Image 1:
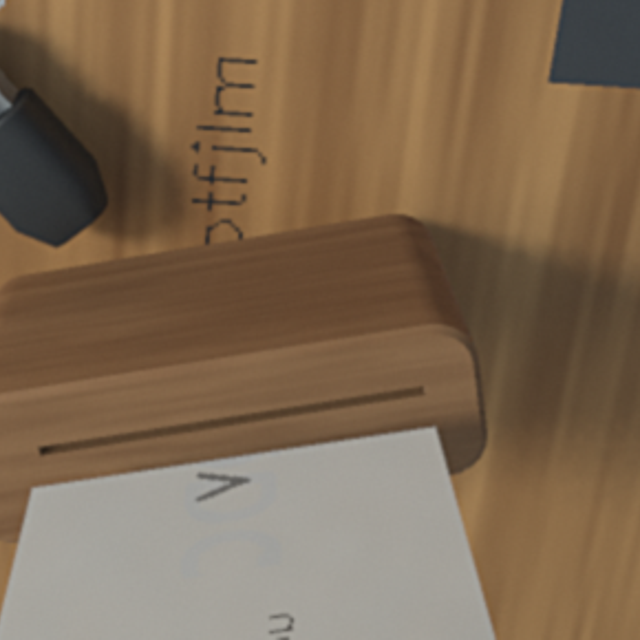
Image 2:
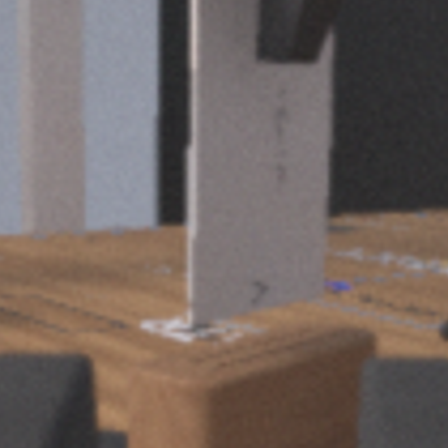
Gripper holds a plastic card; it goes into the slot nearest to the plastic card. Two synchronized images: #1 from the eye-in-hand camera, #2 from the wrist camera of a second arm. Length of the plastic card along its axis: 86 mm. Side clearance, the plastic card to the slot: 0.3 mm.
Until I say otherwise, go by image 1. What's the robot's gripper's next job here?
It's lined up and straight, so guide it straight in.
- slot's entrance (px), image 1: (230, 421)
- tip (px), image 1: (232, 459)
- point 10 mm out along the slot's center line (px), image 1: (231, 467)
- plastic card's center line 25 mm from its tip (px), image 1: (233, 602)
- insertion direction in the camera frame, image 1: [-0.01, -0.34, 0.94]
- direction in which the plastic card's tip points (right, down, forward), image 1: [-0.01, -0.34, 0.94]
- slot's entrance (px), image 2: (259, 343)
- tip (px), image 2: (261, 310)
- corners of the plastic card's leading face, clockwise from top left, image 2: (192, 326), (317, 296), (320, 296), (195, 326)
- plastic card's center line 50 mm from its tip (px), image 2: (267, 98)
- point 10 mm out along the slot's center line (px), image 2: (260, 303)
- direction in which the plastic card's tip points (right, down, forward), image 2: [-0.03, 0.97, 0.24]
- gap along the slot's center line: 8 mm
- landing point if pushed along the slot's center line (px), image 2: (260, 343)
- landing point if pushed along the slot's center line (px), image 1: (231, 421)
